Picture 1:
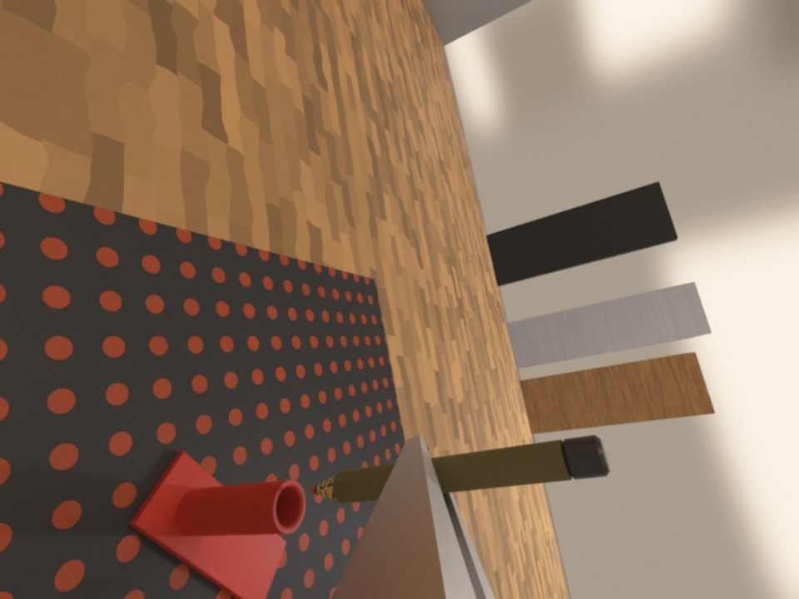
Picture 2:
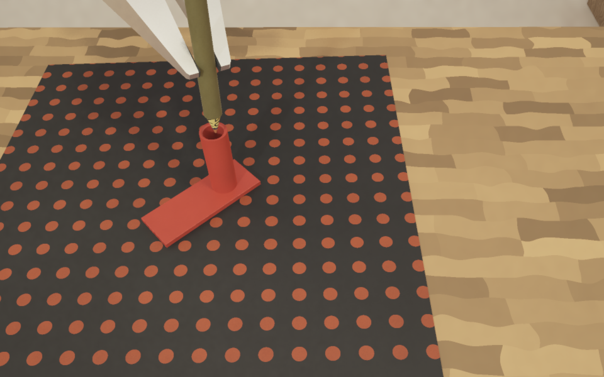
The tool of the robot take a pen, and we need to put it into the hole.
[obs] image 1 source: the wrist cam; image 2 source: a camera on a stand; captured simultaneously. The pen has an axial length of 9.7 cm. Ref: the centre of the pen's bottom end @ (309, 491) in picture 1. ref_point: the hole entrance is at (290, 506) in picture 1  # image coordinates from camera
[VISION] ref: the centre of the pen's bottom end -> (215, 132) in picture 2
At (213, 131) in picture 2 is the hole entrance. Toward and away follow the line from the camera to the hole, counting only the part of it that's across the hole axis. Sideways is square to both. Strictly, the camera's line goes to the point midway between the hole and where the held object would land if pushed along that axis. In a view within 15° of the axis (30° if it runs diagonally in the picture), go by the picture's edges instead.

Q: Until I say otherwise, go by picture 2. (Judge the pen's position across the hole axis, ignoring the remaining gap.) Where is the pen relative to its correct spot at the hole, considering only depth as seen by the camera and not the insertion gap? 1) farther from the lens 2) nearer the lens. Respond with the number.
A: 2
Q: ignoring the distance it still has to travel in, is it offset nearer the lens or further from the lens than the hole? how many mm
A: nearer the lens, 6.1 mm
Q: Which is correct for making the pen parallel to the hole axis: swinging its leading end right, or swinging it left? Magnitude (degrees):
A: Right, 2°
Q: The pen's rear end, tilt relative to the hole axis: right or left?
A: Right
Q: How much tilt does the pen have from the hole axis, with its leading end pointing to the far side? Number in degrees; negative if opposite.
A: 0
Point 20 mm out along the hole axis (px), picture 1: (338, 503)
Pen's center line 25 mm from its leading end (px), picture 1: (369, 483)
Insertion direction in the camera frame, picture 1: [-0.89, 0.24, 0.39]
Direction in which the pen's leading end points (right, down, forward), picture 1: [-0.87, 0.28, 0.40]
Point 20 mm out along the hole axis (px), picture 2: (207, 105)
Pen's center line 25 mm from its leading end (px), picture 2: (210, 98)
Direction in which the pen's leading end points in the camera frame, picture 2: [-0.01, 0.66, 0.75]
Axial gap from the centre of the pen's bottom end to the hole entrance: 4.3 mm
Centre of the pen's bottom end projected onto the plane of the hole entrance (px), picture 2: (217, 137)
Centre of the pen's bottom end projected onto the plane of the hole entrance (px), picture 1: (299, 491)
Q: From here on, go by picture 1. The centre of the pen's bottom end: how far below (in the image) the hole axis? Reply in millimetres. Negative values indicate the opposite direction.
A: -4.3
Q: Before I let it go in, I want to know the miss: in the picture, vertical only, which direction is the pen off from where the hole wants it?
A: Up
